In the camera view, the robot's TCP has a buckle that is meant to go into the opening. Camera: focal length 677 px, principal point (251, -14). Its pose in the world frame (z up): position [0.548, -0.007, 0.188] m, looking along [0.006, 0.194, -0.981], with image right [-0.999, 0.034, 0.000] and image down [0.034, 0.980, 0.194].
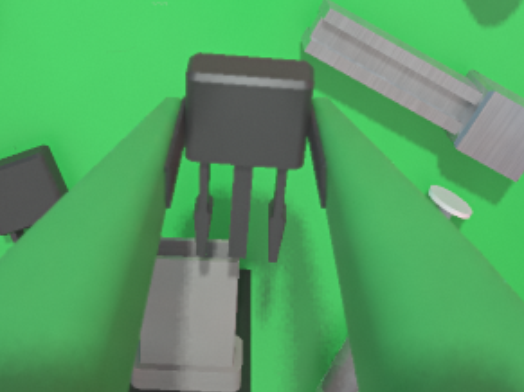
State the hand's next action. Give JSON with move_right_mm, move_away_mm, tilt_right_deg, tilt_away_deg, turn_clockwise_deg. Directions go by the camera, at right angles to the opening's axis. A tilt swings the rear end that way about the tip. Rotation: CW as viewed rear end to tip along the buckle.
{"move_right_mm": -10.4, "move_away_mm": 17.1, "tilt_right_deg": 0, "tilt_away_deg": 18, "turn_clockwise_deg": -2}

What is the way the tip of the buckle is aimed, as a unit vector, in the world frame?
[0.09, 0.94, -0.31]

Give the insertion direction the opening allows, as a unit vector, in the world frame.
[0.09, 1.00, 0.00]

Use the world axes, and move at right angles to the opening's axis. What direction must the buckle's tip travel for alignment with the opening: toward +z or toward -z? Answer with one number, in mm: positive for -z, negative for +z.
16.8

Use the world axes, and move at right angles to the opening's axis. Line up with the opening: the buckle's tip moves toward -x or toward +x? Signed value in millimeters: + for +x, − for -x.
10.8

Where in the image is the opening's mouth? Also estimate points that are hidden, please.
(191, 249)

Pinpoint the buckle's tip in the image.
(237, 249)

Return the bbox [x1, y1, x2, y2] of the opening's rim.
[149, 239, 234, 258]

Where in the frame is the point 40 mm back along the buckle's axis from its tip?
(248, 103)

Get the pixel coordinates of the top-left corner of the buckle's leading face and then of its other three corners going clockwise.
(199, 236), (277, 242), (277, 262), (196, 256)

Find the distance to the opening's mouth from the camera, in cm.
17.6 cm

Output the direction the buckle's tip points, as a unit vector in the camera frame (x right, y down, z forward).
[-0.06, 0.87, 0.49]

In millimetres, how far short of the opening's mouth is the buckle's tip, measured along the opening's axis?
11.2 mm

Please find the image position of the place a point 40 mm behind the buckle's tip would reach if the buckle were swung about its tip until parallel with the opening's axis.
(246, 71)

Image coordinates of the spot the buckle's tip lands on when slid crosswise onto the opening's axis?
(193, 206)

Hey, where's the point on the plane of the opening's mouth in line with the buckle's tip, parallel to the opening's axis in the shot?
(235, 295)
